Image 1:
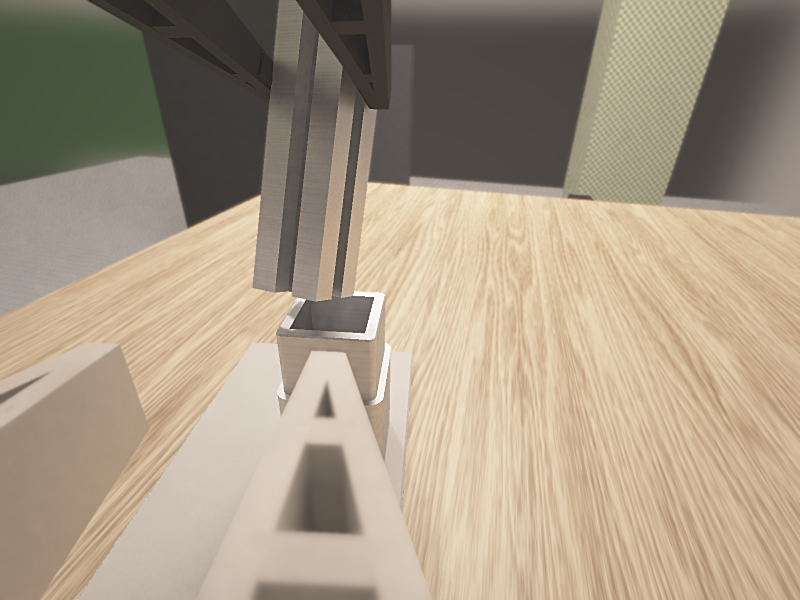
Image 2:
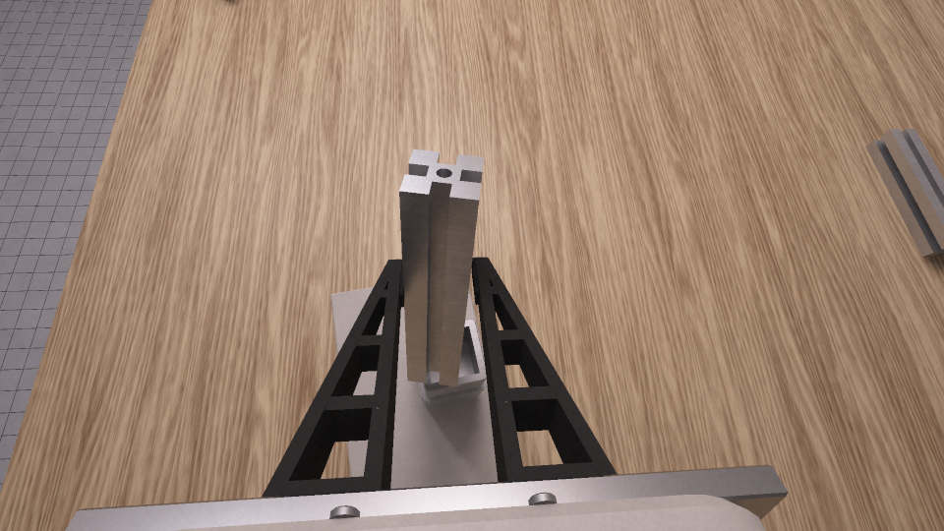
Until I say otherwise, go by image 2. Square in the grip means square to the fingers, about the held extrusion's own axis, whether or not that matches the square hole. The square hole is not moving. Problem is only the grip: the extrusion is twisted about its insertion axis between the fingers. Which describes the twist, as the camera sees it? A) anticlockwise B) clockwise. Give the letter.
B
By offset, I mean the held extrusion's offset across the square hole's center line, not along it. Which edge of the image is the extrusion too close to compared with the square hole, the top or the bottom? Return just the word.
bottom
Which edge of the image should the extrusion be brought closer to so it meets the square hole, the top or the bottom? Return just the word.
top
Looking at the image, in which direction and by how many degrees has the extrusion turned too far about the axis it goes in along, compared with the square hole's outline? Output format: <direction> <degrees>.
clockwise 19
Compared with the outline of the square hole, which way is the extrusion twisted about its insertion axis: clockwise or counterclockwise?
It's twisted clockwise.
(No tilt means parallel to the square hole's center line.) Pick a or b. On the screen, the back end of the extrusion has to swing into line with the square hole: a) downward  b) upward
a
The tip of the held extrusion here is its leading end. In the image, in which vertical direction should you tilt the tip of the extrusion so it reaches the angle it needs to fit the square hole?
Up
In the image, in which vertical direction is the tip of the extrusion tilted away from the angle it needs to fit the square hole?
Down
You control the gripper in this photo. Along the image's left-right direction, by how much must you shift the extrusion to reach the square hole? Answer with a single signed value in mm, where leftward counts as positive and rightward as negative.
-6 mm
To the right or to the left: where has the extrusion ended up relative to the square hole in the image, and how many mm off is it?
To the left, 6 mm
